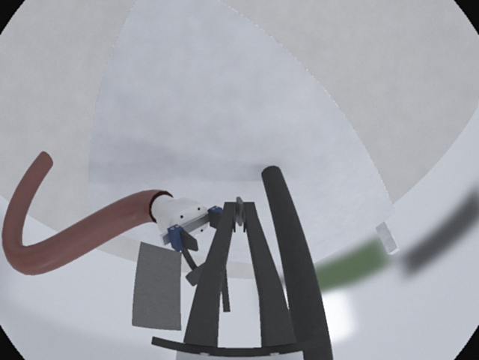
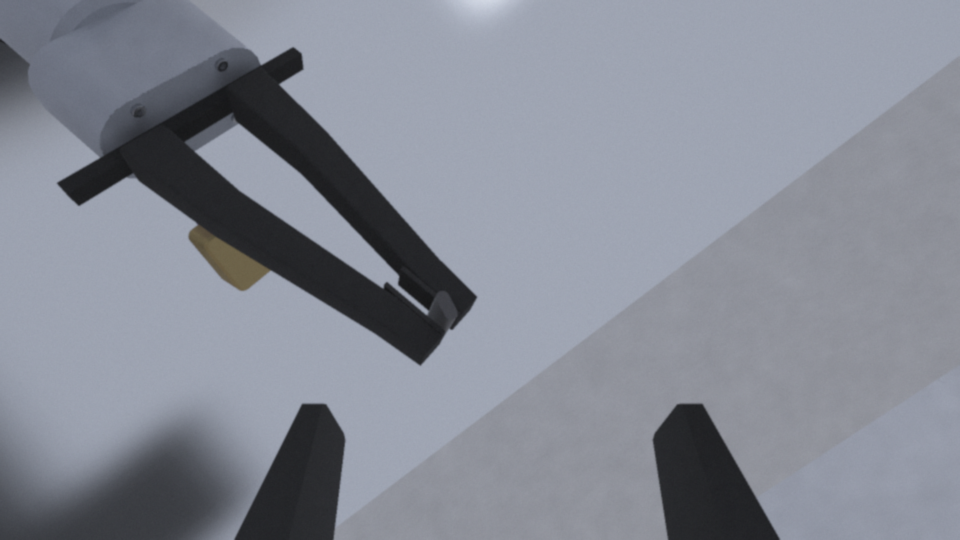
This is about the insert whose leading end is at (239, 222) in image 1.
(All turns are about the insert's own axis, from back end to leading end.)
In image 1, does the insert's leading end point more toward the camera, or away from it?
away
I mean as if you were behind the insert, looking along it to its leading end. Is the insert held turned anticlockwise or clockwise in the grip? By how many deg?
anticlockwise, 22.5°
